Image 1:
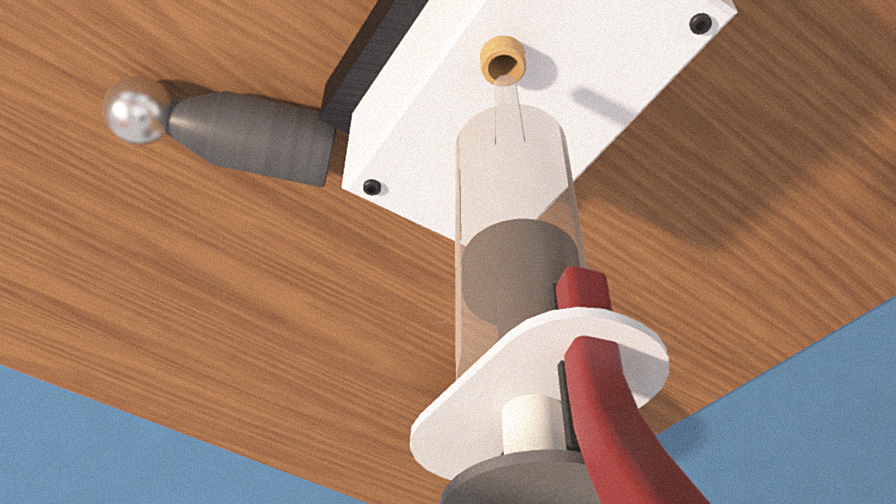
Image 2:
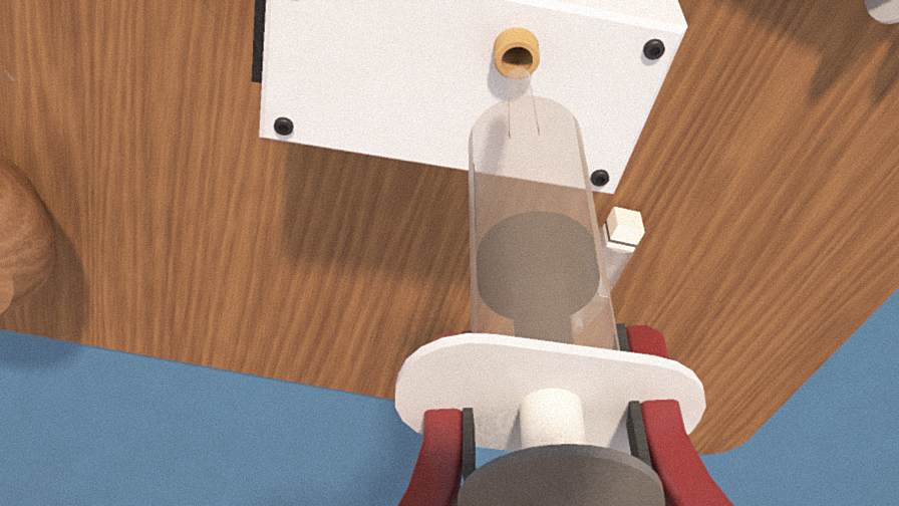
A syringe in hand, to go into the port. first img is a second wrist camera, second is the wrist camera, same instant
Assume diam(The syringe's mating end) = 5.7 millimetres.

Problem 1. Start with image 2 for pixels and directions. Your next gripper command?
It's lined up and straight, so guide it straight in.
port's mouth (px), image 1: (503, 68)
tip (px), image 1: (505, 84)
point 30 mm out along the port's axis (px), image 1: (510, 158)
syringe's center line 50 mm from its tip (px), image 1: (519, 260)
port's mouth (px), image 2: (517, 60)
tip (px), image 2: (518, 77)
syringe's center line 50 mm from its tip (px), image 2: (535, 253)
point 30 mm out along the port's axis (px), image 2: (525, 150)
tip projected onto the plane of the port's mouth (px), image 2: (517, 61)
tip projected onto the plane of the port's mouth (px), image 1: (504, 68)
